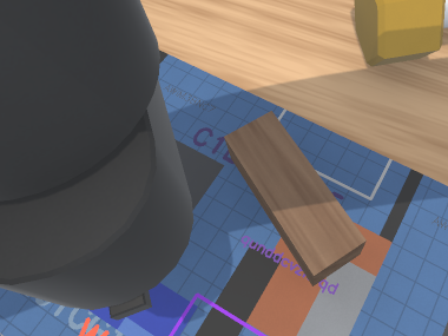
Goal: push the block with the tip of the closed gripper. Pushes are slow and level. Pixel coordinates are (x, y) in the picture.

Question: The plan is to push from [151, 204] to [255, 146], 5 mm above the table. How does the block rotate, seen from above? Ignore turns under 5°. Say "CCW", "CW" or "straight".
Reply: CW
